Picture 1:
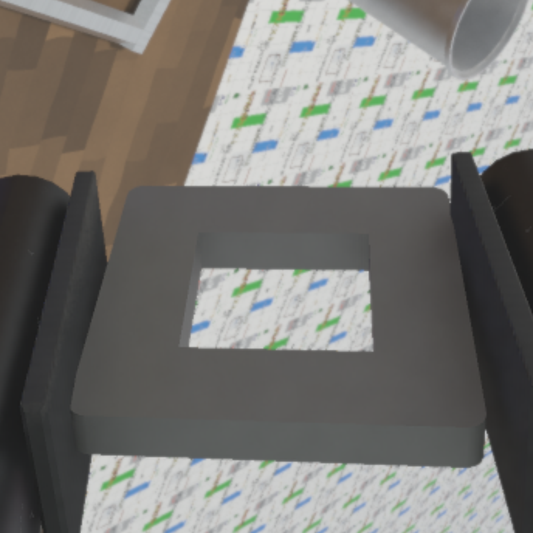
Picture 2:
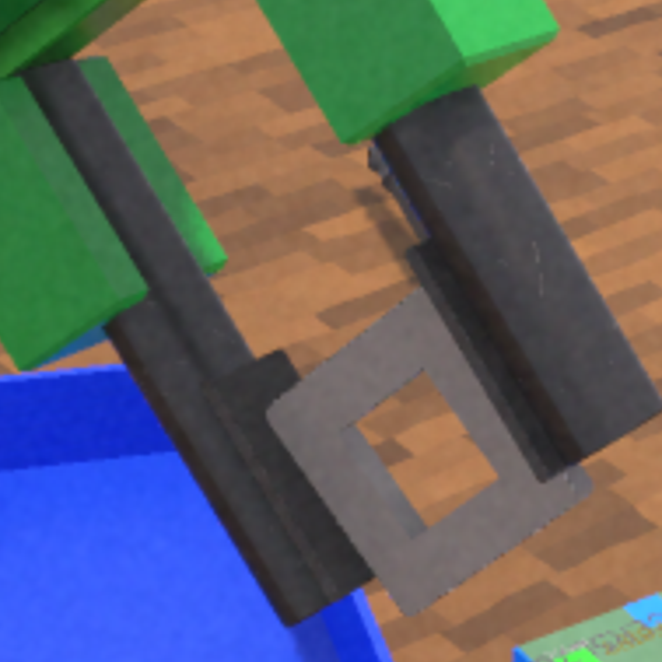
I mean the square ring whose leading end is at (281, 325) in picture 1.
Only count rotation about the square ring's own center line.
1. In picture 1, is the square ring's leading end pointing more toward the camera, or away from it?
away

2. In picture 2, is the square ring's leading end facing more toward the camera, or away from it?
toward

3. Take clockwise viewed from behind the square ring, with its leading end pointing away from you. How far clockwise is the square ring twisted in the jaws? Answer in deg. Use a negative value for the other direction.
4

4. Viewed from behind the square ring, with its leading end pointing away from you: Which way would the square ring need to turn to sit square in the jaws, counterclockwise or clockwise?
counterclockwise

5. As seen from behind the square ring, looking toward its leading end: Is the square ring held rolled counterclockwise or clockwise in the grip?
clockwise
